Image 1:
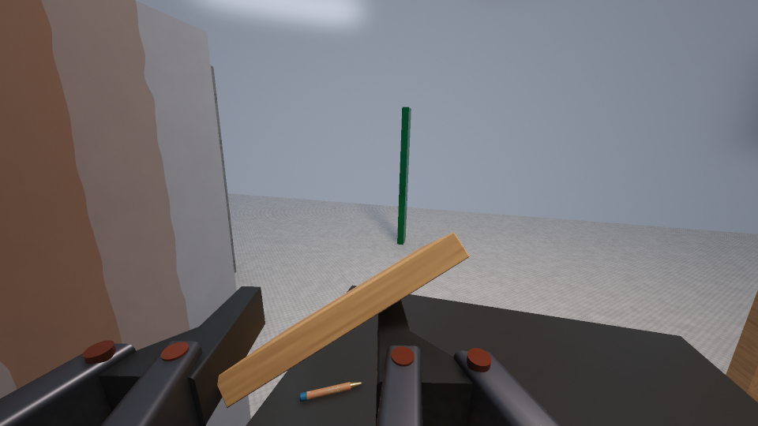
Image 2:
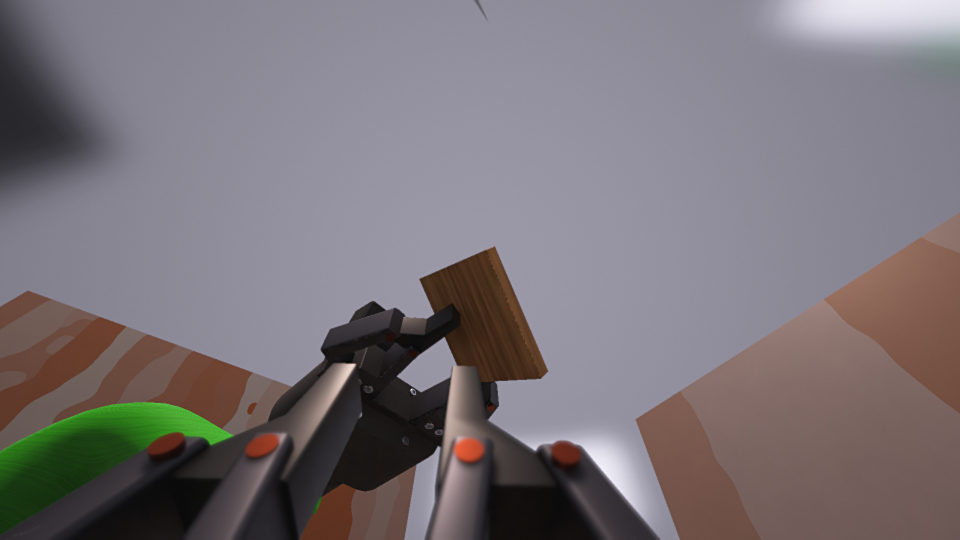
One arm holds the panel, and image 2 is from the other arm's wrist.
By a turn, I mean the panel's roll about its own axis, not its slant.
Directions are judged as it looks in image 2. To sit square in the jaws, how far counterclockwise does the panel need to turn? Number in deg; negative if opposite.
32
